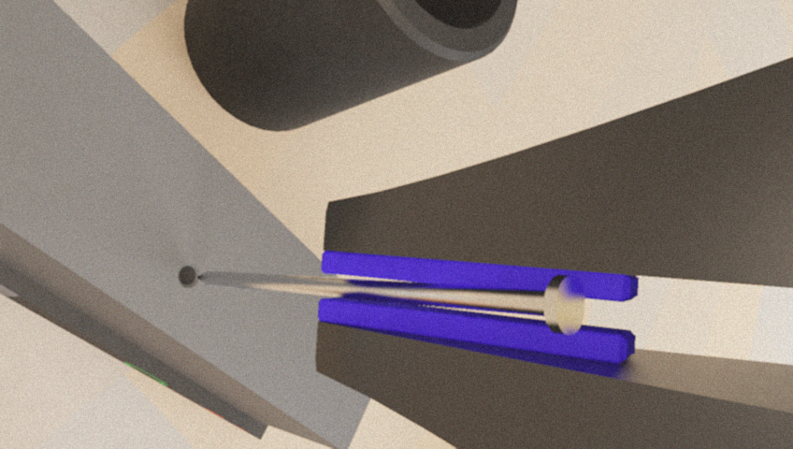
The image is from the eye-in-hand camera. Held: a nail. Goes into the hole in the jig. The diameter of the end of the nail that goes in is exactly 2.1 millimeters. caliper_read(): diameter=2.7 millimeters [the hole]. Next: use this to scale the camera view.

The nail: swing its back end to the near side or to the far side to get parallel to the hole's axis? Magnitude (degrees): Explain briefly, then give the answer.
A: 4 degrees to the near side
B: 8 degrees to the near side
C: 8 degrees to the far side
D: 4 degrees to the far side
If it were straight, the nail would be seen about 34° from end-on
It's seen about 30° from end-on
Its back end leans 34 - 30 = 4° to the near side, so its tip points to the far side
=> D
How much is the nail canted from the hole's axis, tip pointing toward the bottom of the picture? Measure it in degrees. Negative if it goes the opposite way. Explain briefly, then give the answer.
Tip at (198, 277)
50 mm back along its center line: (511, 300)
If it were straight, that would be at (531, 325)
The difference has a component of 21.1 px toward the top of the picture
At about 12.0 px/mm, that's 21.1 / 12.0 = 1.8 mm
Its back end leans asin(1.8 / 50) = 2° that way, so its tip points toward the bottom of the picture
=> 2
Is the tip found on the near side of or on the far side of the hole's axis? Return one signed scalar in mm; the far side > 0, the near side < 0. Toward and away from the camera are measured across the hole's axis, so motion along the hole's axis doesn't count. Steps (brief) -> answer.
Tip at (198, 277), hole at (188, 275)
Gap along the axis ≈ 1.3 mm
Pushed straight in, it lands at (192, 276)
Its miss has a component of 3.9 px to the far side
Scale that way ≈ 6.4 px/mm
Offset = 3.9 / 6.4 = 0.6 mm
=> 0.6
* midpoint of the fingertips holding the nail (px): (331, 284)
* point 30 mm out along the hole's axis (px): (347, 298)
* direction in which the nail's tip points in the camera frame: [-0.73, 0.02, 0.69]
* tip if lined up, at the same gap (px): (194, 276)
